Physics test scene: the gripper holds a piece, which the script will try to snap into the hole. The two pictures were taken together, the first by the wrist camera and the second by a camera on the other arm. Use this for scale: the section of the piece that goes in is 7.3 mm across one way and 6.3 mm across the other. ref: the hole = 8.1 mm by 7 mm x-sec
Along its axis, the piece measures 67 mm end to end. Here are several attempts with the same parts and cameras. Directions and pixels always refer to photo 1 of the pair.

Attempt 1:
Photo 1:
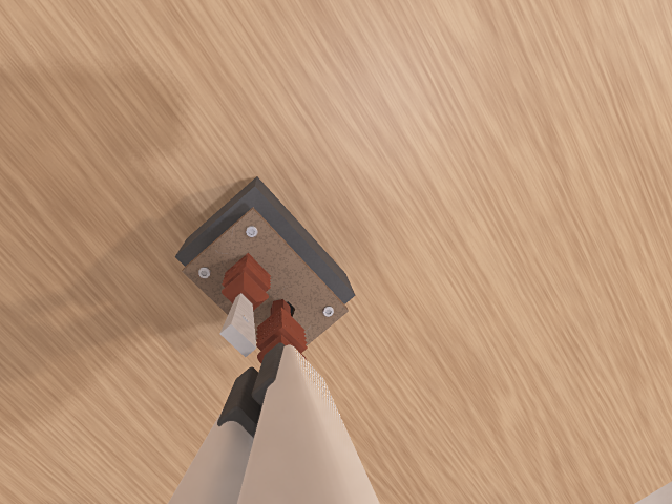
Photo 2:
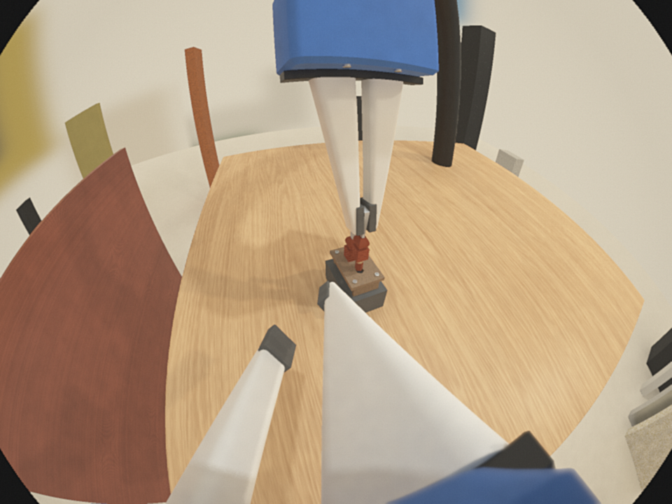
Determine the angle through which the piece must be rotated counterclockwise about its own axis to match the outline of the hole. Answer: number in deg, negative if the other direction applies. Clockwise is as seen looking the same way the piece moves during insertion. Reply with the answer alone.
0
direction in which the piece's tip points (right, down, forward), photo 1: [-0.13, -0.34, 0.93]

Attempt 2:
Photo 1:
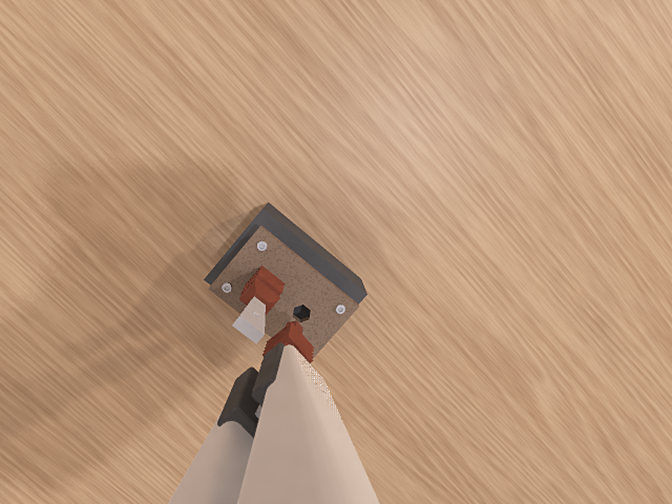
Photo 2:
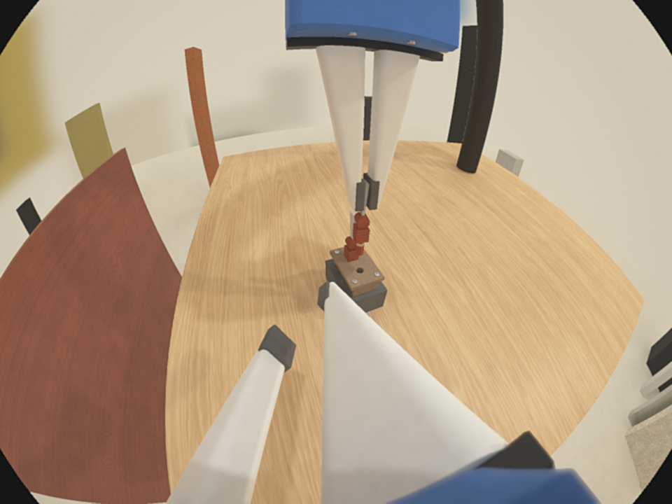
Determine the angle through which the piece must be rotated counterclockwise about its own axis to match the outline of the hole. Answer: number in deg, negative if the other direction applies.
+10
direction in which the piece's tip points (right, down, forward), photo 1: [-0.03, -0.17, 0.99]

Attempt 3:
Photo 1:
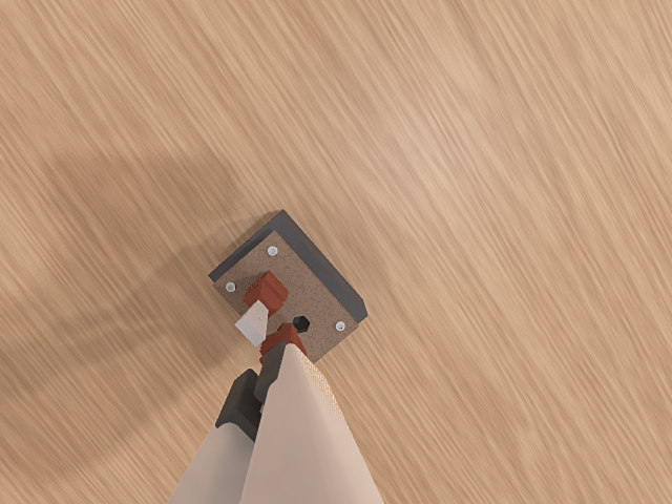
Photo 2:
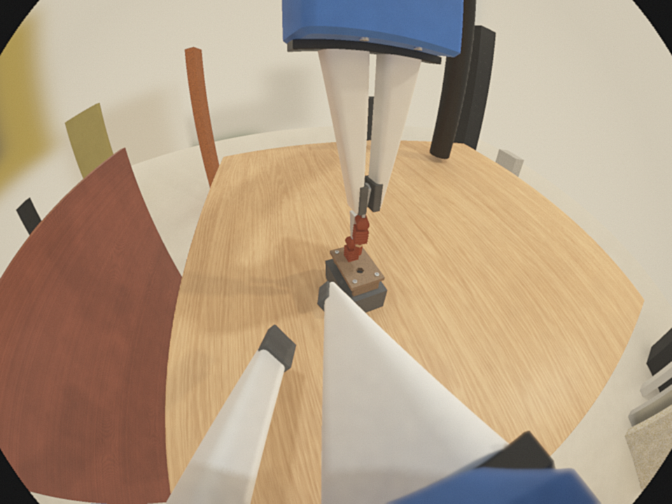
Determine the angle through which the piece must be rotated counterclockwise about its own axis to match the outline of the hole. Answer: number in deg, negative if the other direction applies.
+15
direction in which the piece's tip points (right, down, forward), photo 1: [-0.07, -0.16, 0.98]

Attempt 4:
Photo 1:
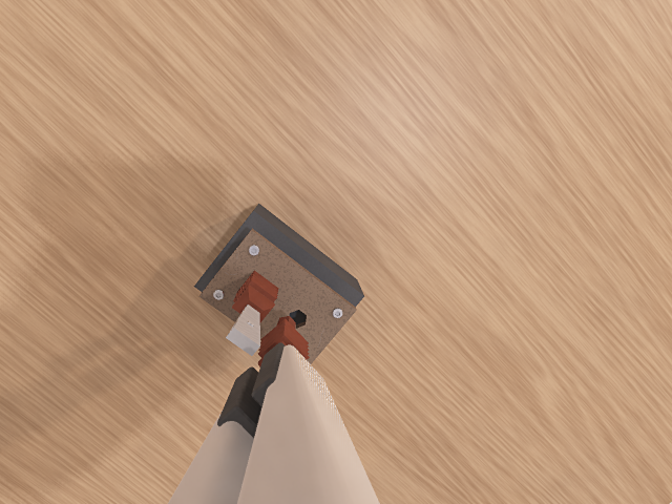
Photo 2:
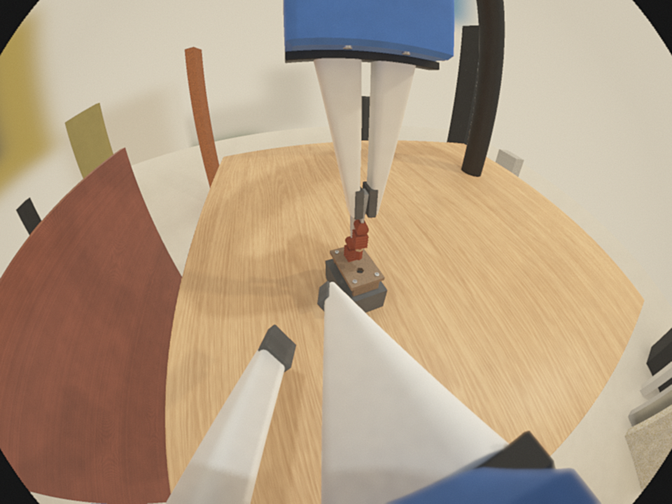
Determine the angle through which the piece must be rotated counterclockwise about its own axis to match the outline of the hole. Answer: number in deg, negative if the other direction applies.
+10
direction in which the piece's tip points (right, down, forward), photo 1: [-0.08, -0.21, 0.97]
